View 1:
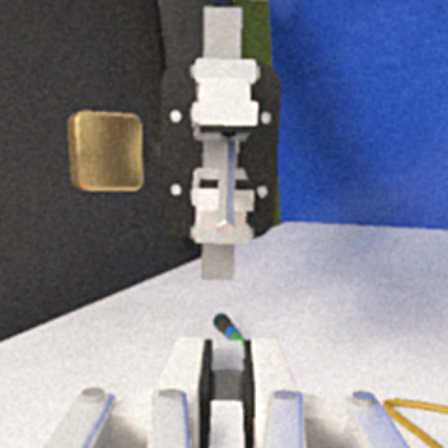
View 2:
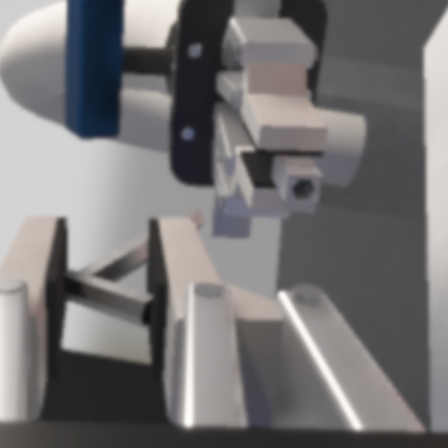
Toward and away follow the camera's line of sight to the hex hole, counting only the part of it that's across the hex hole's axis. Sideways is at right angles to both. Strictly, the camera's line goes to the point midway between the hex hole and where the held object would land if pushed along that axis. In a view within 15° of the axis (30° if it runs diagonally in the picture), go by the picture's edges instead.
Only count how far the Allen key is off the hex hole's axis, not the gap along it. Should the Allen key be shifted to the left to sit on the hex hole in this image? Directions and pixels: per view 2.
No

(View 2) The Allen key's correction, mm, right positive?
27.8 mm

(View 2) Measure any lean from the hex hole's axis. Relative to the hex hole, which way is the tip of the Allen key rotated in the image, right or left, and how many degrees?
Right, 29 degrees

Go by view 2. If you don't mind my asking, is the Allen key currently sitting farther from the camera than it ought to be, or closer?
closer

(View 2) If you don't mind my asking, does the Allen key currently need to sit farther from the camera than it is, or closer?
farther

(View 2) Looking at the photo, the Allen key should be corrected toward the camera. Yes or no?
No
